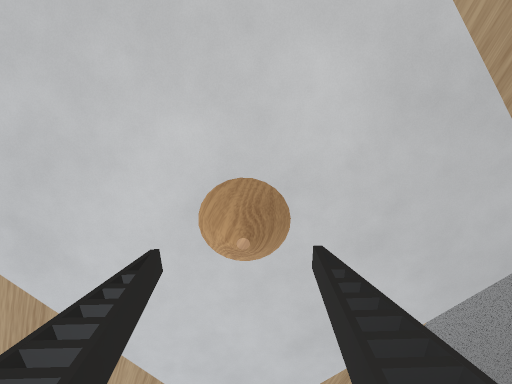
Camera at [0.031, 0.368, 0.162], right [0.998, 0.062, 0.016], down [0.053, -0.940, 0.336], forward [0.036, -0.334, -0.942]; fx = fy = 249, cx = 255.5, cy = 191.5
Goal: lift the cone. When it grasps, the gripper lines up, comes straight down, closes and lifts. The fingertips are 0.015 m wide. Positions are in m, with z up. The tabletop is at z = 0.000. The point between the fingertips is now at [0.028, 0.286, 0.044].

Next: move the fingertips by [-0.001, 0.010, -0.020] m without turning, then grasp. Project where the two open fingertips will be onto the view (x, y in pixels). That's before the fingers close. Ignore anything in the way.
[169, 227] and [305, 224]

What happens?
It slips out of the fingers as they lift.

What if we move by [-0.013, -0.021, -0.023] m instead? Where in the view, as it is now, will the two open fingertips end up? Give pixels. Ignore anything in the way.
[154, 266] and [280, 263]

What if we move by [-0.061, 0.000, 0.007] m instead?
[37, 263] and [200, 259]
